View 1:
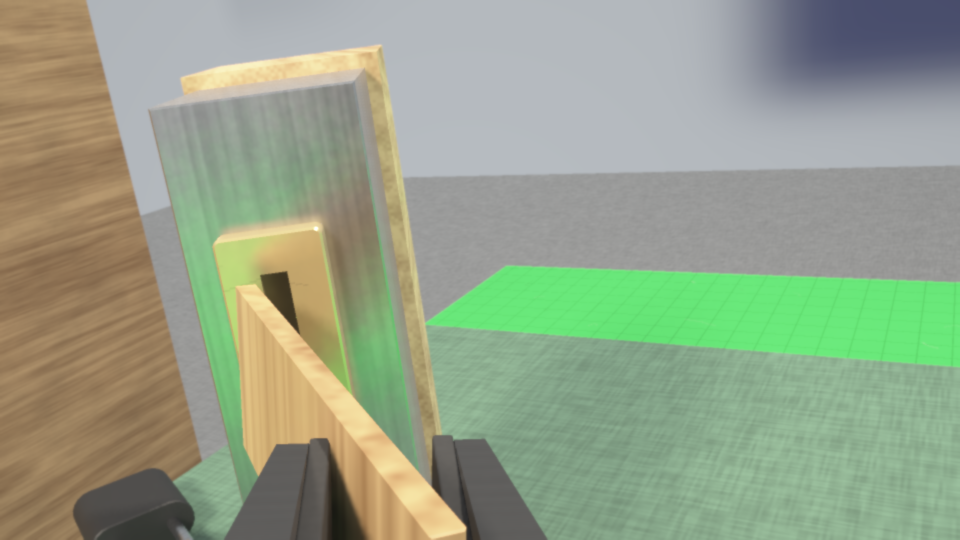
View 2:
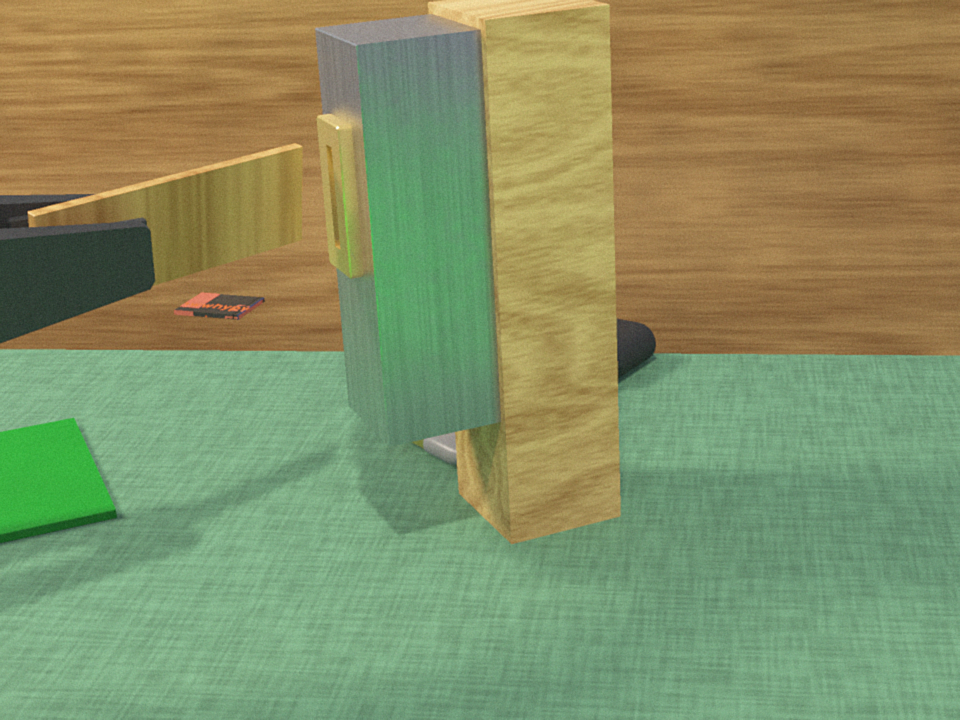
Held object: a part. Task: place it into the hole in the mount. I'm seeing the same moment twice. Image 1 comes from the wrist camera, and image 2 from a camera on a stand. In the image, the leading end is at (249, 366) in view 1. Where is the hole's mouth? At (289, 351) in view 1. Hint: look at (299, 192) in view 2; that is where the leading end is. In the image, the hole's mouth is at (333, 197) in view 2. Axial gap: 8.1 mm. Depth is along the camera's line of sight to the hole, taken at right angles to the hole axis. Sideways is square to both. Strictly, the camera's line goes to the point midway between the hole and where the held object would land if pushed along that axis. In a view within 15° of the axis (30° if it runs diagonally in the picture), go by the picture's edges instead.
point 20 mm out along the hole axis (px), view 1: (272, 400)
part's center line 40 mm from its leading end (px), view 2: (179, 225)
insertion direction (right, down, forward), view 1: [-0.07, -0.29, 0.95]
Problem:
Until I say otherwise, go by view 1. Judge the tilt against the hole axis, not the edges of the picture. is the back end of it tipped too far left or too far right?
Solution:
right
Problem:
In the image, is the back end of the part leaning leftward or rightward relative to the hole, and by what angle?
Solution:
Rightward, 18°
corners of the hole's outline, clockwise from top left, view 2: (325, 144), (331, 147), (340, 250), (335, 246)
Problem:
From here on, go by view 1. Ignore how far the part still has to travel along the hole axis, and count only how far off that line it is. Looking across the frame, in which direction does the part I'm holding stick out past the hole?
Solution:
To the left.
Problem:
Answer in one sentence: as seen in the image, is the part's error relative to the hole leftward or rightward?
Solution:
Its error is leftward.
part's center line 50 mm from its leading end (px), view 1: (333, 503)
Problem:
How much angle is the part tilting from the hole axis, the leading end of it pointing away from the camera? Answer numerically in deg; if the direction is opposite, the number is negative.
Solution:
11
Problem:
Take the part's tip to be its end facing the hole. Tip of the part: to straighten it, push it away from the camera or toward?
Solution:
Toward
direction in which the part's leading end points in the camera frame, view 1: [-0.42, -0.22, 0.88]
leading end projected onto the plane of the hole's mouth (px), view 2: (326, 187)
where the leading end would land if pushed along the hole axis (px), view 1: (257, 348)
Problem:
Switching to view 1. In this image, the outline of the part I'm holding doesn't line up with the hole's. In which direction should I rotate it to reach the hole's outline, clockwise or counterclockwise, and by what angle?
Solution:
Counterclockwise, 9°.
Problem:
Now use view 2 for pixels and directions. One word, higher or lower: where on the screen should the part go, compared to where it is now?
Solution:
lower
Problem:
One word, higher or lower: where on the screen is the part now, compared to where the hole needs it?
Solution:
higher
